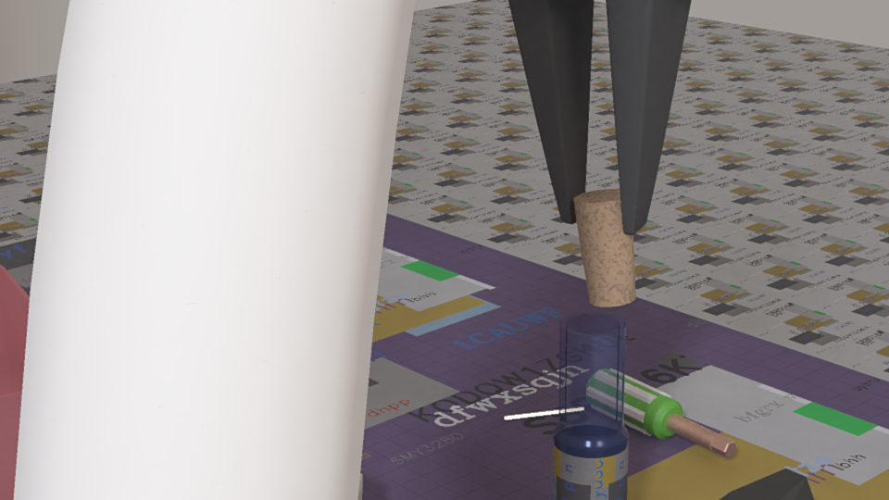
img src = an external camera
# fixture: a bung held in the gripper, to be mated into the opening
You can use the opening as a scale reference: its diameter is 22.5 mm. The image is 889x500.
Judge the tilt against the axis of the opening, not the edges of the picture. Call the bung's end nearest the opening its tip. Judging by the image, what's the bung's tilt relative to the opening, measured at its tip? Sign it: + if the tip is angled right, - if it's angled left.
7°
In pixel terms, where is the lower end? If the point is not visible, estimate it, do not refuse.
[612, 299]
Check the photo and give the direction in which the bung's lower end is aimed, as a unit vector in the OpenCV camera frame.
[0.13, 0.96, 0.25]
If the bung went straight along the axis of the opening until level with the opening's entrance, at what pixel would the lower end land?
[612, 327]
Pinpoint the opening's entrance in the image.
[592, 323]
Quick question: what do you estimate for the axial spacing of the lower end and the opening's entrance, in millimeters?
12.4
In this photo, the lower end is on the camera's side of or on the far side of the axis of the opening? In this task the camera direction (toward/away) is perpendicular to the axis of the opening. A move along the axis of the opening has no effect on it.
camera's side
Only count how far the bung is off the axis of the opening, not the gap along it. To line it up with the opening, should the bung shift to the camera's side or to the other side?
the other side
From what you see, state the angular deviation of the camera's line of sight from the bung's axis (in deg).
73
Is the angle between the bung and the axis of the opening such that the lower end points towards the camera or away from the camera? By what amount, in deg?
4° towards
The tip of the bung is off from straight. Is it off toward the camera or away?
toward
